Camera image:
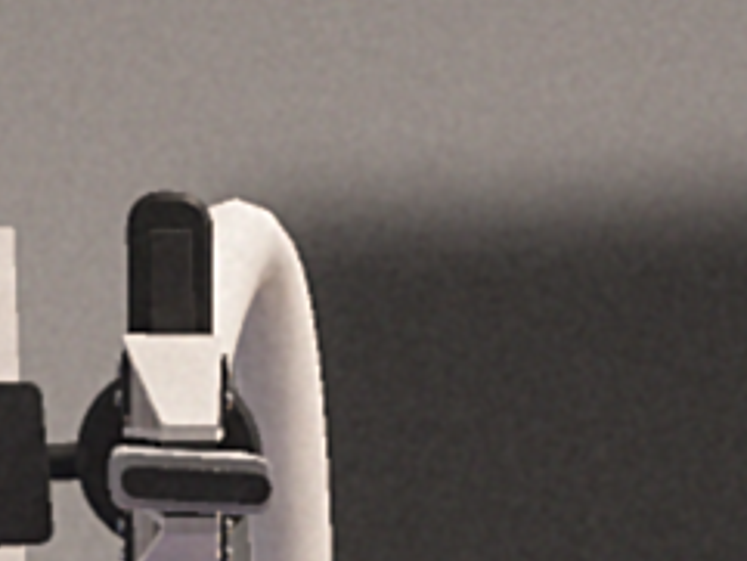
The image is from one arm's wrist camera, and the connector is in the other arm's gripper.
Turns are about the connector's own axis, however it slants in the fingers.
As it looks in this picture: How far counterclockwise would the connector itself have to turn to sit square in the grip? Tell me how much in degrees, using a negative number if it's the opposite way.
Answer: +3
